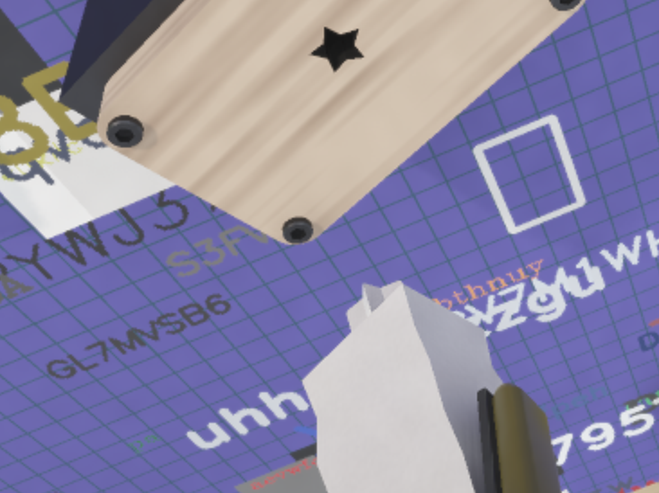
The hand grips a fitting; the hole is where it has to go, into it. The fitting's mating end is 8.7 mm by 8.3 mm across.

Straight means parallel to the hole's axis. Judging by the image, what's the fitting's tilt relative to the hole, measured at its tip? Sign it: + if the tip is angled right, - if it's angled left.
-5°

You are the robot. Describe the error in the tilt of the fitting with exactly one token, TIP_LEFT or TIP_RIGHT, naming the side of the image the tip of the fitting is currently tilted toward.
TIP_LEFT

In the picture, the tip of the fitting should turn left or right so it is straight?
right

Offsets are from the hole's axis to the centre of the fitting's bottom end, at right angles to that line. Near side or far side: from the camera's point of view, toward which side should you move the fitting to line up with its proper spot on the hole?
Near side

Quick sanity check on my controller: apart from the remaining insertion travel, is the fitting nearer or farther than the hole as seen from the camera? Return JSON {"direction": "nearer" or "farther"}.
{"direction": "farther"}

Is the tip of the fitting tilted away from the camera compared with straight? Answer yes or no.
yes

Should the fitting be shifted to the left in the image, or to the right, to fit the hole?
It should be shifted to the right.
